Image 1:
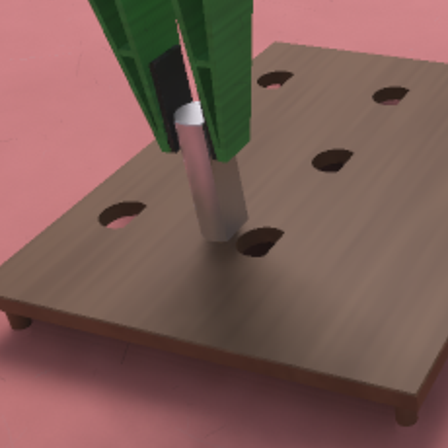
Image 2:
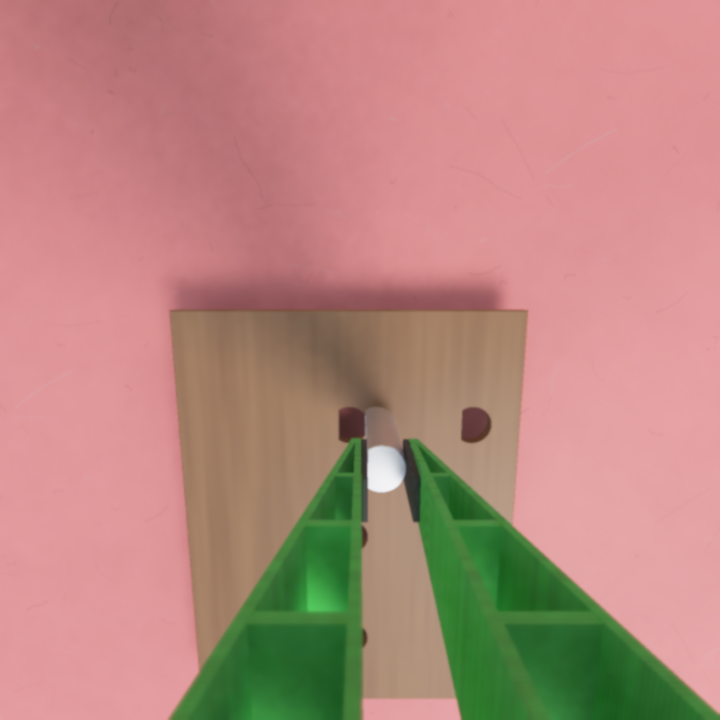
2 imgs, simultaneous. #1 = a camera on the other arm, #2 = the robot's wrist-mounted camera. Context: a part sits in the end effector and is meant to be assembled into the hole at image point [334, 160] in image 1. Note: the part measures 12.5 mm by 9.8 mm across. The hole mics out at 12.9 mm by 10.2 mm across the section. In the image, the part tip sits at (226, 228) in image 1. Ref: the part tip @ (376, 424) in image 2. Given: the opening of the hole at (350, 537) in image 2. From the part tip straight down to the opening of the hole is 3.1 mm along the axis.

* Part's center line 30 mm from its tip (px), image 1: (202, 121)
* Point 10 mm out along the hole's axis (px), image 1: (330, 129)
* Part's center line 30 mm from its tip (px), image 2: (381, 465)
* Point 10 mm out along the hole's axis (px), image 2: (349, 555)
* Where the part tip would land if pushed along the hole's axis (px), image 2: (375, 421)
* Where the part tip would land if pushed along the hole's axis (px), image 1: (228, 238)
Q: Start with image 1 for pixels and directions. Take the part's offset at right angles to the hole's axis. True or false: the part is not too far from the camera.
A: True
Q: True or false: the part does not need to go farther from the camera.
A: False
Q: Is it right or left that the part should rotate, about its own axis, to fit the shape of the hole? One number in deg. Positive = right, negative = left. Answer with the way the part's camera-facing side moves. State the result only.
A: 0.0
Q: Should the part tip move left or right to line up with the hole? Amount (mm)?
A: Right, 31.1 mm
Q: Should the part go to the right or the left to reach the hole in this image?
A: The right
